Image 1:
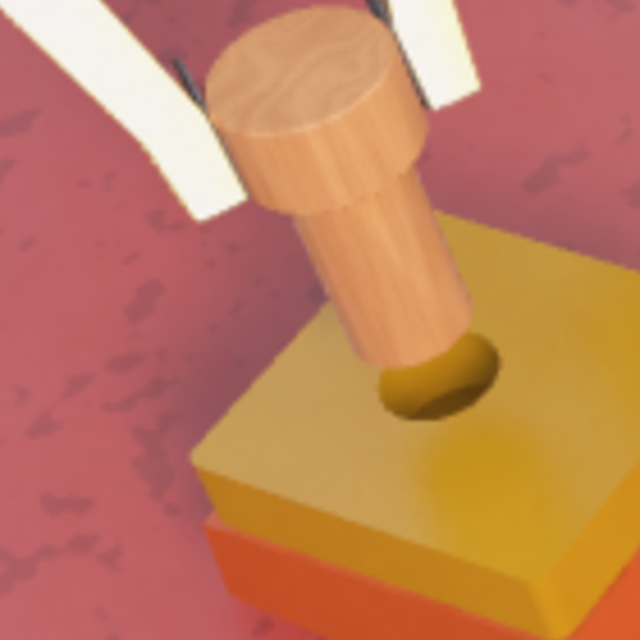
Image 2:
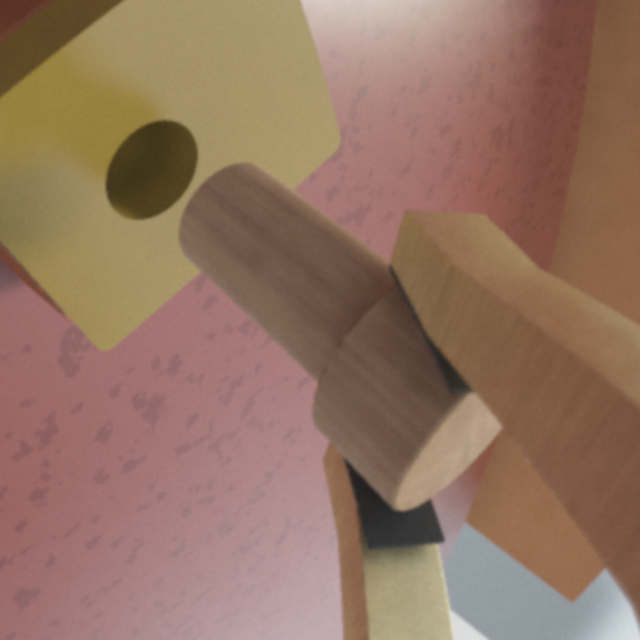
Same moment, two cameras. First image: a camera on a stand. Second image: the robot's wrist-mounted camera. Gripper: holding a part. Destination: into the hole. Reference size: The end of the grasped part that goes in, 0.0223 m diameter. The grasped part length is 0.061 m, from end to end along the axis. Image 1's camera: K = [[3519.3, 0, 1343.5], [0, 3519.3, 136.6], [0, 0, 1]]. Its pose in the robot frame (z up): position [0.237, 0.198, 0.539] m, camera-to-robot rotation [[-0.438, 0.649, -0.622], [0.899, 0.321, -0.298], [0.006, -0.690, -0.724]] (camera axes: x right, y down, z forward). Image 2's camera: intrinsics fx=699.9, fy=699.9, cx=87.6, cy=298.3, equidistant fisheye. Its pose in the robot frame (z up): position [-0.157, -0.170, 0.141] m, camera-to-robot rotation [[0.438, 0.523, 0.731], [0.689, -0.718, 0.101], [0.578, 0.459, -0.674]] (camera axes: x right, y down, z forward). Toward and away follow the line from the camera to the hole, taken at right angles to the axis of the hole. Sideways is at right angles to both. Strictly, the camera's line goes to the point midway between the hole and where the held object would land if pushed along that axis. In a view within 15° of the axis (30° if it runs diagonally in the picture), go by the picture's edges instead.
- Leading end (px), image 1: [411, 322]
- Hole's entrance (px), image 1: [439, 375]
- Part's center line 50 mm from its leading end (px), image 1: [320, 116]
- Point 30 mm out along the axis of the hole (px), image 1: [390, 260]
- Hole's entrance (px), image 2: [153, 171]
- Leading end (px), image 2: [227, 215]
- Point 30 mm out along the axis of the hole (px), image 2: [247, 244]
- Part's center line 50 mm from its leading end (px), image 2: [422, 382]
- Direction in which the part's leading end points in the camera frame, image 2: [-0.47, -0.56, 0.68]
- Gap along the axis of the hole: 18.8 mm
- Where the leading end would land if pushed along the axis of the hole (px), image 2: [170, 173]
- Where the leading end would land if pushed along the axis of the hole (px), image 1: [440, 393]
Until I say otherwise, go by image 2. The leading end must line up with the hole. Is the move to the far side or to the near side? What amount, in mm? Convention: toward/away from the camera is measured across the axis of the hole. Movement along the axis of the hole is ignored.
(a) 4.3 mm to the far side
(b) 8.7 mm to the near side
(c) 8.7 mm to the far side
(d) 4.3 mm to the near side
d
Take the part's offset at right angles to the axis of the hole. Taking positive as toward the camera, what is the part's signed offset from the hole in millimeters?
-4.3 mm
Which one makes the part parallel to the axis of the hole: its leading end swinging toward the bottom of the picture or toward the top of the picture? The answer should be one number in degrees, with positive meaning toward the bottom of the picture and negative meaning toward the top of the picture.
1
